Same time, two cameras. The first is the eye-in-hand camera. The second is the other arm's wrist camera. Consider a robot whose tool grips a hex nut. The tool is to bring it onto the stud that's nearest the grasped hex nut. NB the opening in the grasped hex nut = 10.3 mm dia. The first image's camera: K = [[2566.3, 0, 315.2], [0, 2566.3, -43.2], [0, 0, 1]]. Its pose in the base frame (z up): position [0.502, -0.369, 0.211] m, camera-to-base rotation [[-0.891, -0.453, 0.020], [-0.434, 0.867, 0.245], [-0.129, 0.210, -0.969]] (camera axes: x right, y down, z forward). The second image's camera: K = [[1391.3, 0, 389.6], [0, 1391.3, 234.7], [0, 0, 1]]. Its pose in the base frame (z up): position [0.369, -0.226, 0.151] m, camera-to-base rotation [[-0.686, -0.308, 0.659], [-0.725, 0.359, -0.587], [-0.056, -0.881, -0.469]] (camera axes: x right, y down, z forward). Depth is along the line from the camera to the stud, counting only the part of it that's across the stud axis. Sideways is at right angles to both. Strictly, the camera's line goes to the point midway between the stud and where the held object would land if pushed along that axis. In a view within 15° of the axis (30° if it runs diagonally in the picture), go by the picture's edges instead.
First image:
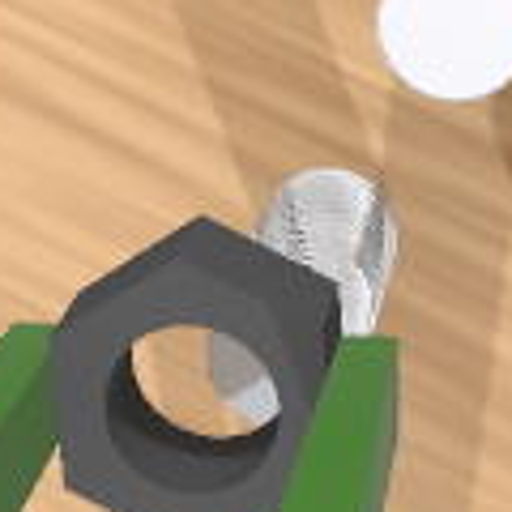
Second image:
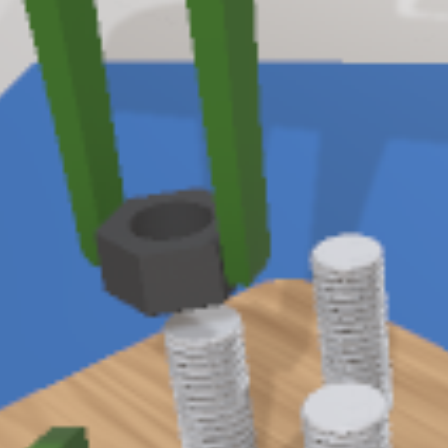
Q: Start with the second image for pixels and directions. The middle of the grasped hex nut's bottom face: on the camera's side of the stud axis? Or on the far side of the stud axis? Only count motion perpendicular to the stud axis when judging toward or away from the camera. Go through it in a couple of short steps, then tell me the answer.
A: The second image: leading end at x=179, y=280, stud at x=201, y=321
The first image: leading end at x=215, y=357, stud at x=281, y=359
Let g be the gap along the axis, d the offset away from the second image's camera, and s the offset to the right in the second image
s ≈ -2.0 mm
In the second image it looks 5.5 mm out along the axis: 0.86 g + 0.51 d = 5.5
In the first image it looks 1.4 mm out along the axis: 0.38 g - 0.57 d - 0.73 s = 1.4
Solving: g = 4.5 mm, d = 3.1 mm
Answer: far side
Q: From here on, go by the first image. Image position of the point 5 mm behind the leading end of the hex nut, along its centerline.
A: x=201, y=388
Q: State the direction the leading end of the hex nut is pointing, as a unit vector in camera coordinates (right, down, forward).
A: [0.12, -0.21, 0.97]
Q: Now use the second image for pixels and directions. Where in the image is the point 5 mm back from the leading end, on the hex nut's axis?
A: x=174, y=245
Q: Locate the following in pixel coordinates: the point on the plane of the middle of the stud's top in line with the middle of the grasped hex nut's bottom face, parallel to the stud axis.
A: x=183, y=311
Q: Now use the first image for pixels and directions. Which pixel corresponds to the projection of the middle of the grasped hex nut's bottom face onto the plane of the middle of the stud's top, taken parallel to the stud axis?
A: x=227, y=331
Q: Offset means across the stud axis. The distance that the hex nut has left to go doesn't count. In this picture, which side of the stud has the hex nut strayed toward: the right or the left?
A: It has strayed toward the left.
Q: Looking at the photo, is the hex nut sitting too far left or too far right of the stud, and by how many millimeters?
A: Too far left, 3.8 mm
